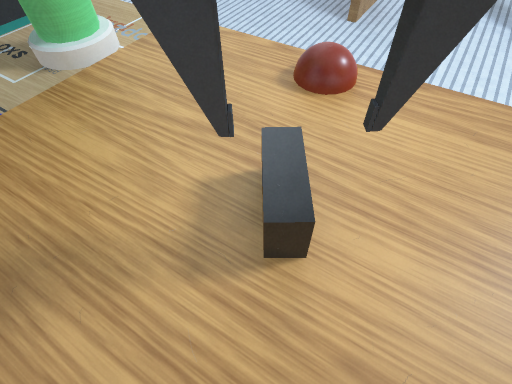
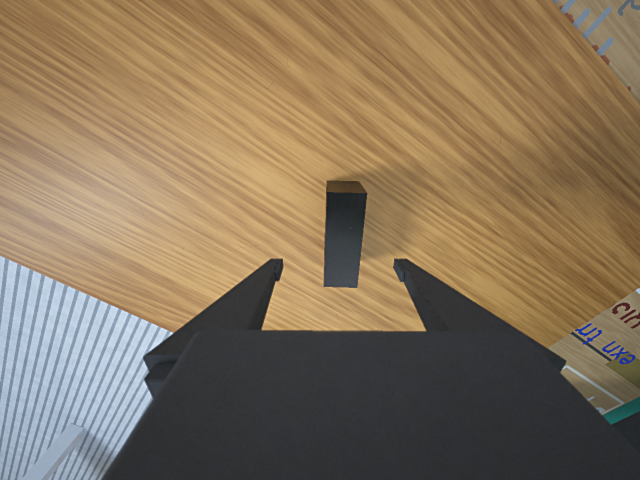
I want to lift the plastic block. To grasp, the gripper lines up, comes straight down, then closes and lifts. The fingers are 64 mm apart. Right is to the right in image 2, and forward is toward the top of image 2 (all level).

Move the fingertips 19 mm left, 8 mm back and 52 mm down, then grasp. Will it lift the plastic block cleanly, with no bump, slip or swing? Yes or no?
No

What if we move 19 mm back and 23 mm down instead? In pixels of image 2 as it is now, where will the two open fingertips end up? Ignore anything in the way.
(290, 269) and (381, 269)

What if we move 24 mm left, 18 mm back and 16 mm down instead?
(253, 272) and (347, 272)

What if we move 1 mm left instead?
(281, 262) and (391, 262)

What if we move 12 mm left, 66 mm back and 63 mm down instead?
(286, 289) and (354, 290)

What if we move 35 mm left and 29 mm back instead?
(232, 301) and (332, 302)

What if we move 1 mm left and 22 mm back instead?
(283, 293) and (386, 293)

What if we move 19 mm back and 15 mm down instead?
(288, 275) and (384, 275)
